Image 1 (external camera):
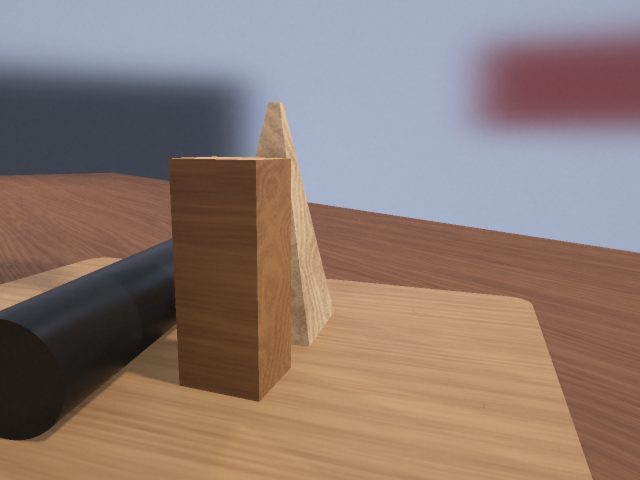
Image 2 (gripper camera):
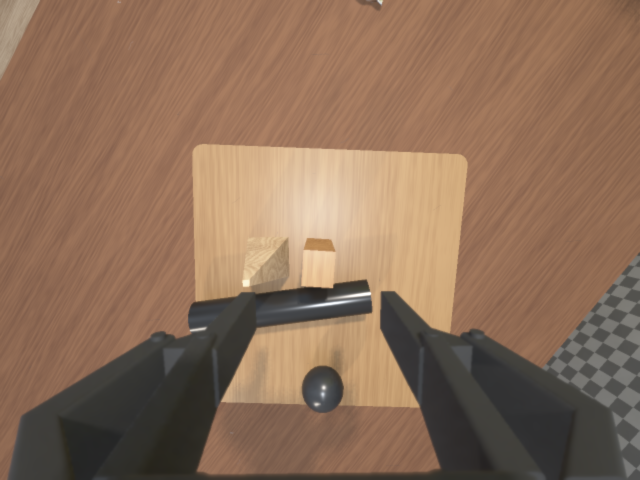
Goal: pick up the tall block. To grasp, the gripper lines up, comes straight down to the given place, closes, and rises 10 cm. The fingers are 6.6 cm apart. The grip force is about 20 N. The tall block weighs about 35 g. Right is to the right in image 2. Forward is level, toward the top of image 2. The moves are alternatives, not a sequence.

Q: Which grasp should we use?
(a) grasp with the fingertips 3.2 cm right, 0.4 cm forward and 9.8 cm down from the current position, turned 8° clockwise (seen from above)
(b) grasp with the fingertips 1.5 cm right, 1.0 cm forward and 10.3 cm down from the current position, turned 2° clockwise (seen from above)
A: (b)

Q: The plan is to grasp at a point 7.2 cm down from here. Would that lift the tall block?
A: No

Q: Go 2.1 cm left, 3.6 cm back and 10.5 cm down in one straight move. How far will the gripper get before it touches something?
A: All the way

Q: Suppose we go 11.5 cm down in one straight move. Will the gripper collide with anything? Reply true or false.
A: true

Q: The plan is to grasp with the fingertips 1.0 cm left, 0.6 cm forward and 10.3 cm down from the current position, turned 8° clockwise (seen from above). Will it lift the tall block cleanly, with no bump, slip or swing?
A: No

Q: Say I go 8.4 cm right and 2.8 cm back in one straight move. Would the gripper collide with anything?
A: No.

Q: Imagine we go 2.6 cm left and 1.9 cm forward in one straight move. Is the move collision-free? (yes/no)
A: yes
